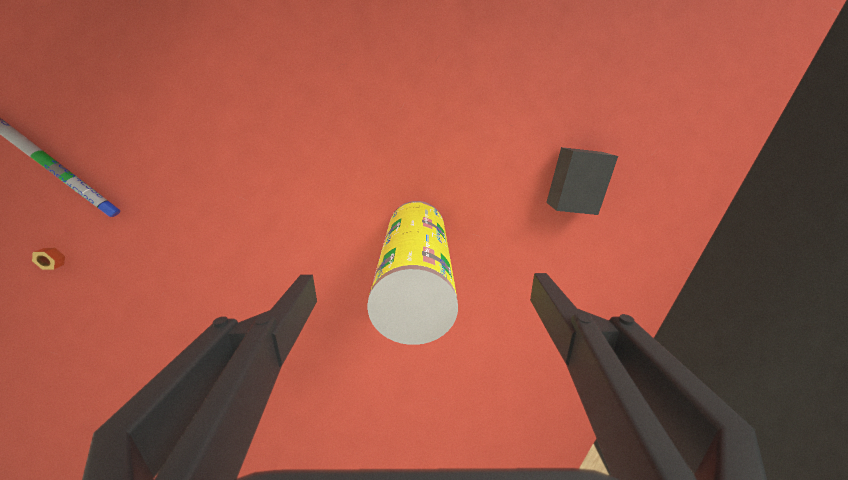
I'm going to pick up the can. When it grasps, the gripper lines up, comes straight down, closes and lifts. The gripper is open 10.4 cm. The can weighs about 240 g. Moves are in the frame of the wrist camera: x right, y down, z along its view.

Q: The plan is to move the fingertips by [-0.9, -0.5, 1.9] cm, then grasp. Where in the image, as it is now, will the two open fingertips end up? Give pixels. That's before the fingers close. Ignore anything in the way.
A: [310, 272] and [502, 271]

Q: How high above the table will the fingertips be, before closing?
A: 13.8 cm

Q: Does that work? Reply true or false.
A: false

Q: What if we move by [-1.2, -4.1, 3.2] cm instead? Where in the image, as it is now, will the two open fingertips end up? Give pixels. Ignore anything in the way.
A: [314, 208] and [493, 208]

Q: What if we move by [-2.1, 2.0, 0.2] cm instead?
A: [273, 328] and [488, 326]

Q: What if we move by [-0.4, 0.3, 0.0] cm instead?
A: [305, 294] and [522, 293]

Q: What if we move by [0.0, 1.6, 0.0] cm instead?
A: [315, 322] and [532, 321]
